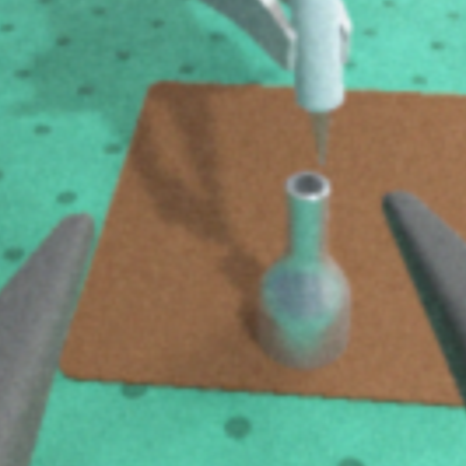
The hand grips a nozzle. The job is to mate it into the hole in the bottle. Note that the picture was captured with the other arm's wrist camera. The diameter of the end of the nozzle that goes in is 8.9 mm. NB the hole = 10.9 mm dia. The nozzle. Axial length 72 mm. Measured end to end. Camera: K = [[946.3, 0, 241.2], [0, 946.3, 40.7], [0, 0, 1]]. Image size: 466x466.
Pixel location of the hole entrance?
(308, 184)
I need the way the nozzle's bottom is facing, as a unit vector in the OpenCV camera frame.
[0.08, 0.87, 0.49]
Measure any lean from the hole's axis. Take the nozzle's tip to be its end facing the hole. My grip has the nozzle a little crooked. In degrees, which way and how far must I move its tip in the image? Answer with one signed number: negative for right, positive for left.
4°
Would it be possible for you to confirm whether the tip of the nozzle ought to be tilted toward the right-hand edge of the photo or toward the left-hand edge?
It ought to be tilted toward the left-hand edge.
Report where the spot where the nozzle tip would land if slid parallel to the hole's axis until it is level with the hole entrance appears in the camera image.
(321, 183)
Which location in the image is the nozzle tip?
(322, 165)
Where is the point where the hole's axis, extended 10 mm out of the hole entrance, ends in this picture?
(308, 161)
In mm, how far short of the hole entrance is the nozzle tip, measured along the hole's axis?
7.7 mm
